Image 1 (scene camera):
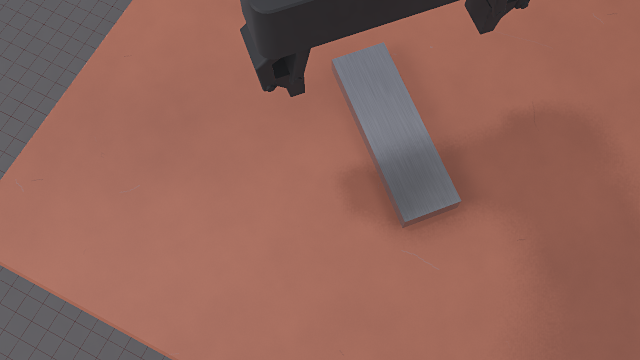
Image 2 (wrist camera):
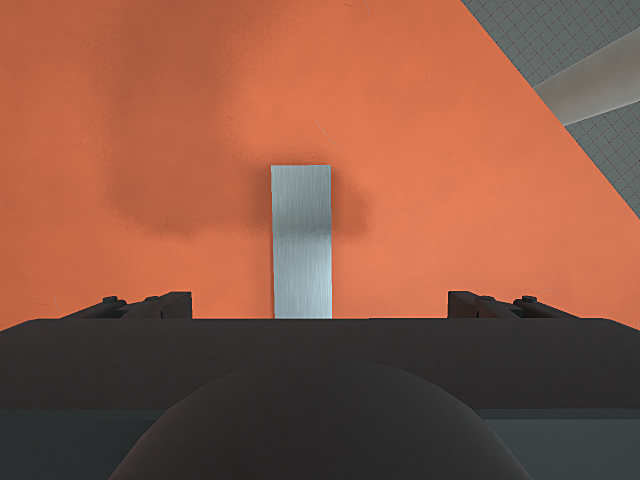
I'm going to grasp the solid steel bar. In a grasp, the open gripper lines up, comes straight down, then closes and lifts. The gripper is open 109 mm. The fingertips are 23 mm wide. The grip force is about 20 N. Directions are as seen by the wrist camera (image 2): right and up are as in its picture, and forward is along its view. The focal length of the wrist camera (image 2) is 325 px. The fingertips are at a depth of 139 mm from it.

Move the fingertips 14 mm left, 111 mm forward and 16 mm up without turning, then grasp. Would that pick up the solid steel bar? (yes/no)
yes

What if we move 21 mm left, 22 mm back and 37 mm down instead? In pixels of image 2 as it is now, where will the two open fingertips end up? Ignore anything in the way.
[110, 433] and [412, 433]

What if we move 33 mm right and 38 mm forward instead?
[279, 300] and [480, 300]
